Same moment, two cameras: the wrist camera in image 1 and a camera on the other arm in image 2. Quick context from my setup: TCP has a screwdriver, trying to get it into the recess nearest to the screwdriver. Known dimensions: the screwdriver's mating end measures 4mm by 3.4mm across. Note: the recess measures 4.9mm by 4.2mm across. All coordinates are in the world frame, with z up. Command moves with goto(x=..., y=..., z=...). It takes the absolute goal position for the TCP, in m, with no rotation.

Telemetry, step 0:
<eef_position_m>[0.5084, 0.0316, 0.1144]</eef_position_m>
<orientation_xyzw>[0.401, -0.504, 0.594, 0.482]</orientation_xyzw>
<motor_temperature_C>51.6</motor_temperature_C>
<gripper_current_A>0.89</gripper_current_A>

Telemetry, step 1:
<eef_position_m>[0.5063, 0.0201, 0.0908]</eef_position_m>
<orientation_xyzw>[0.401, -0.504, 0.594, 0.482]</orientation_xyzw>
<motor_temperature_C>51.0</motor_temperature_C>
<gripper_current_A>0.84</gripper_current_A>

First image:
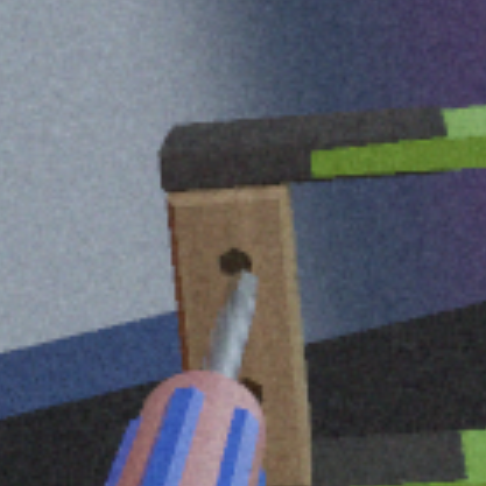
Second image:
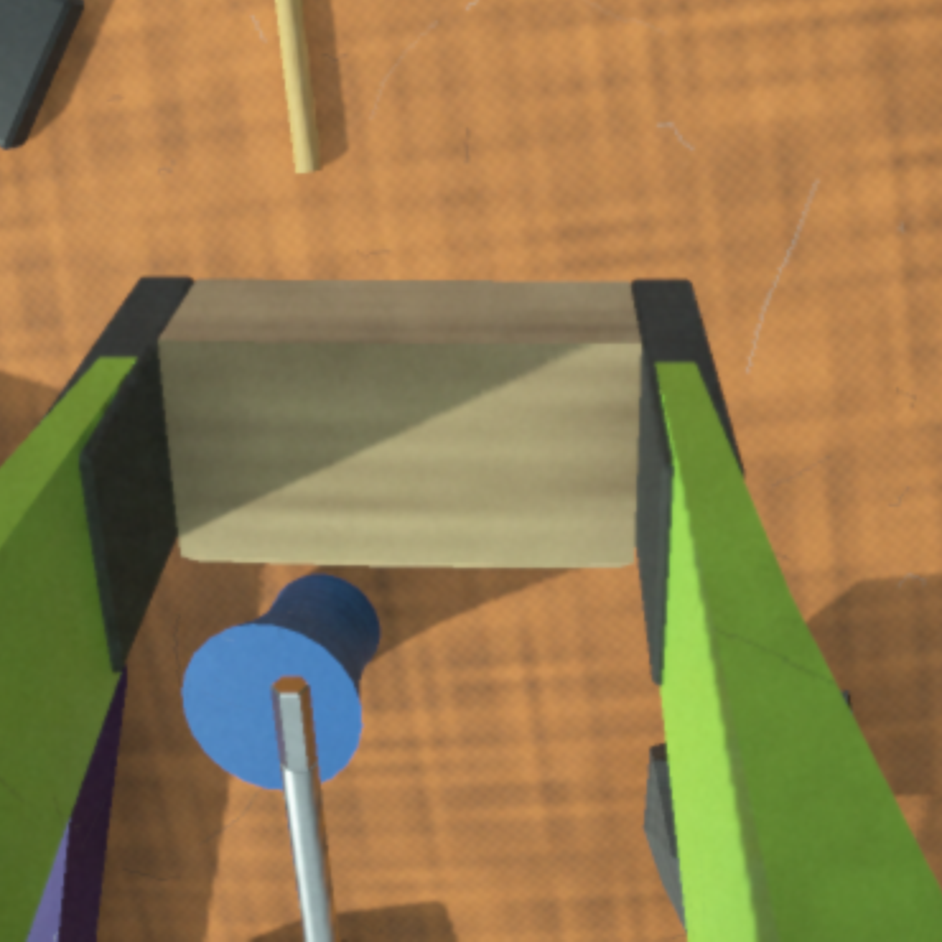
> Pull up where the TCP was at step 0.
[0.5084, 0.0316, 0.1144]
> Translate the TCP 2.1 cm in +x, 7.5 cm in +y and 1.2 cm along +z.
goto(x=0.5273, y=0.0951, z=0.1028)
